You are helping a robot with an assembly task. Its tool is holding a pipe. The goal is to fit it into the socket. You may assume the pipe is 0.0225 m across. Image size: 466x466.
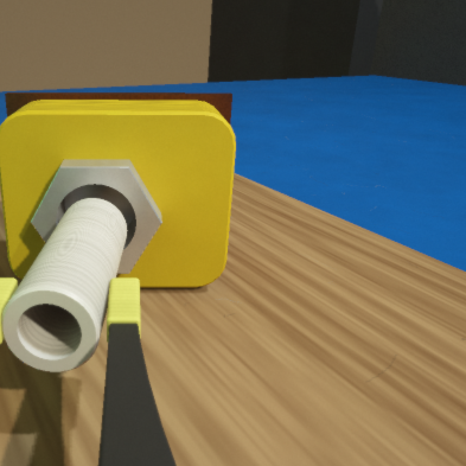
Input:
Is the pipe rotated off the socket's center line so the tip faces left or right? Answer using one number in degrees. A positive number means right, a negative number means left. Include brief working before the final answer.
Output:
Tip at [94, 229]
50 mm back along its center line: [62, 301]
If it were straight, that would be at [76, 304]
The difference has a component of 14.5 px left
At about 4.04 px/mm, that's 14.5 / 4.04 = 3.6 mm
Its tail end leans asin(3.6 / 50) = 4° that way, so its tip points right
=> +4
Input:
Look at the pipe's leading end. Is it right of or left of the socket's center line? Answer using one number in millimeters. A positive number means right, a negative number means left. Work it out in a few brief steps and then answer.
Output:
Tip at [94, 229], socket at [96, 222]
Gap along the axis ≈ 4.5 mm
Pushed straight in, it lands at [95, 224]
Its miss has a component of 0.4 px left
Scale that way ≈ 2.89 px/mm
Offset = 0.4 / 2.89 = 0.1 mm
=> -0.1
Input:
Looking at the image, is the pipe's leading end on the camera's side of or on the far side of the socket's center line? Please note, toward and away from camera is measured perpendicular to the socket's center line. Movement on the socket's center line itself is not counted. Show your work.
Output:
Tip at [94, 229], socket at [96, 222]
Gap along the axis ≈ 4.5 mm
Pushed straight in, it lands at [95, 224]
Its miss has a component of 2.2 px away from the camera
Scale that way ≈ 2.68 px/mm
Offset = 2.2 / 2.68 = 0.8 mm
=> far side
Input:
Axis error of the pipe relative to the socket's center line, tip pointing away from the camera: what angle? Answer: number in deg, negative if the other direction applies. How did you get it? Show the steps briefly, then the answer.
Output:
Tip at [94, 229]
50 mm back along its center line: [62, 301]
If it were straight, that would be at [76, 304]
The difference has a component of 0.0 px towards the camera
At about 3.48 px/mm, that's 0.0 / 3.48 = 0.0 mm
Its tail end leans asin(0.0 / 50) = 0° that way
=> 0
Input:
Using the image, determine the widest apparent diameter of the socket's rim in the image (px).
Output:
80 px
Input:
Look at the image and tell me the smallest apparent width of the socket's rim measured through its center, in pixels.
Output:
74 px
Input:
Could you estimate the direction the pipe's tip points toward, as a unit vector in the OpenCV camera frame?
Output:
[0.09, -0.38, 0.92]
